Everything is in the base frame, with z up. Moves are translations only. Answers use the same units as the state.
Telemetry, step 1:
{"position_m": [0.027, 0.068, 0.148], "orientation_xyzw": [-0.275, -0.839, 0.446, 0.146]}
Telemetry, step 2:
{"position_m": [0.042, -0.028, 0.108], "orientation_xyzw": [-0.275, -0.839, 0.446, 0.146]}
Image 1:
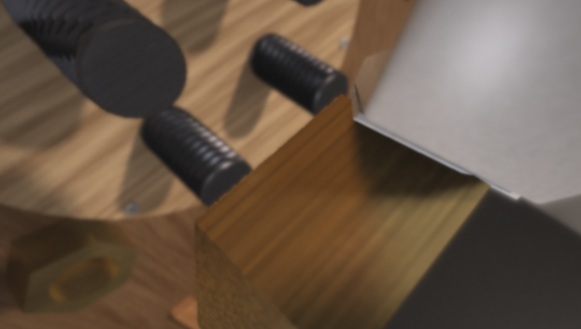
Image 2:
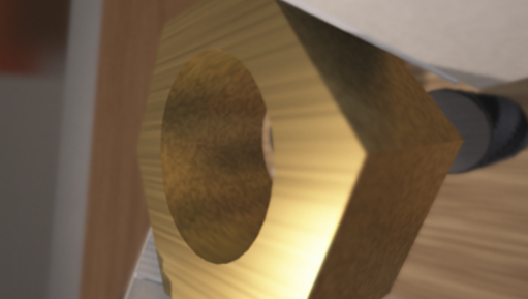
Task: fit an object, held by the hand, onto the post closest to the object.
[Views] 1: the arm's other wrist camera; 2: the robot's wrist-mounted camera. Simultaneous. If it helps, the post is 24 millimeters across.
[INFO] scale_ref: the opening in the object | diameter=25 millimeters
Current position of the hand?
[0.042, -0.028, 0.108]

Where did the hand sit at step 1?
[0.027, 0.068, 0.148]

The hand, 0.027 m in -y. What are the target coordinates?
[0.042, -0.055, 0.108]
